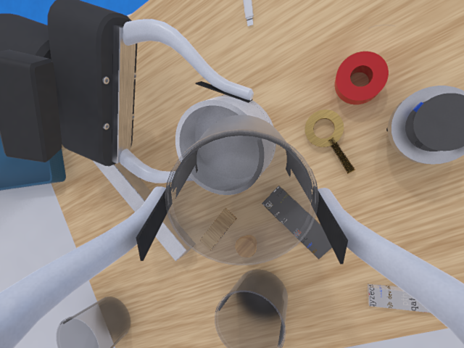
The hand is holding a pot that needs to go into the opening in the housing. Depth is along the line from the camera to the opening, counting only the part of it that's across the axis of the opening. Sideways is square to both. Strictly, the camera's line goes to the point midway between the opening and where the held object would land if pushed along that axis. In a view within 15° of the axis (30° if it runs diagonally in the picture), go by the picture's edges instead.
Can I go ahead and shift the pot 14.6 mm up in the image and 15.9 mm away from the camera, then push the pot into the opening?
Not yet. Tilt the pot's tail end 13 degrees up in the image and 18 degrees away from the camera, pivoting on its leading end. Then make that move, and slide it straight in.
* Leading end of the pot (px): [241, 161]
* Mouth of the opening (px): [216, 150]
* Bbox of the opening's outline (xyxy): [179, 105, 259, 190]
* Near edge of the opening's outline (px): [248, 124]
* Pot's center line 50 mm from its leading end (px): [241, 203]
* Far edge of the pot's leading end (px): [209, 190]
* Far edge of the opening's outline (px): [190, 172]
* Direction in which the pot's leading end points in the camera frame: [0.03, -0.40, 0.91]
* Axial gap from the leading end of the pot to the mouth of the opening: 10.9 mm
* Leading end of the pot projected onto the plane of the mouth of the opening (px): [248, 155]
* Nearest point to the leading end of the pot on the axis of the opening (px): [208, 156]
